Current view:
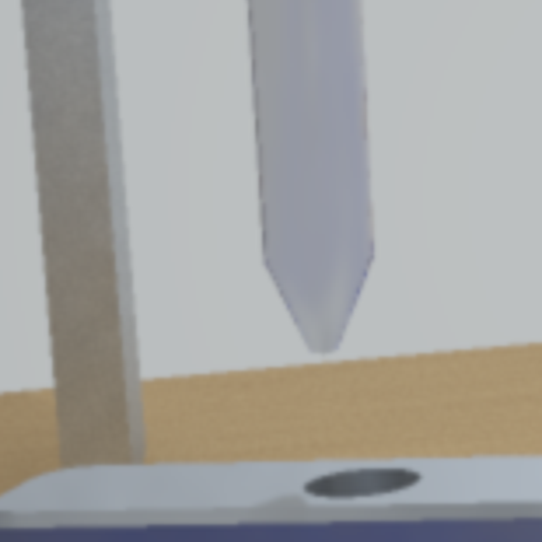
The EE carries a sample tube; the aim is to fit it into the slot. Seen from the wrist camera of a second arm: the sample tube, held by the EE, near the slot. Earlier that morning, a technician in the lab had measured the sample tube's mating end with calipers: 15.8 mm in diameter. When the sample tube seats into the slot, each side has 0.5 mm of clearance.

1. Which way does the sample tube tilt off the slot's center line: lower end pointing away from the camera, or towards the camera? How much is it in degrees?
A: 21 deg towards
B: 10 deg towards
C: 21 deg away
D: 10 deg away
D
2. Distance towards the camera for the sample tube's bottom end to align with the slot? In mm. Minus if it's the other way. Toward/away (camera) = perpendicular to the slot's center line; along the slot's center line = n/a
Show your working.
Lower end at (324, 349), slot at (362, 482)
Gap along the axis ≈ 18.5 mm
Pushed straight in, it lands at (332, 471)
Its miss has a component of 13.7 px away from the camera
Scale that way ≈ 1.6 px/mm
Offset = 13.7 / 1.6 = 8.6 mm
So: +8.6
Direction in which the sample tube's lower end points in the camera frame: [-0.01, 0.96, 0.26]
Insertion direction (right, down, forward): [0.04, 0.99, 0.11]
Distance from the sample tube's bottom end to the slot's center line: 9.5 mm
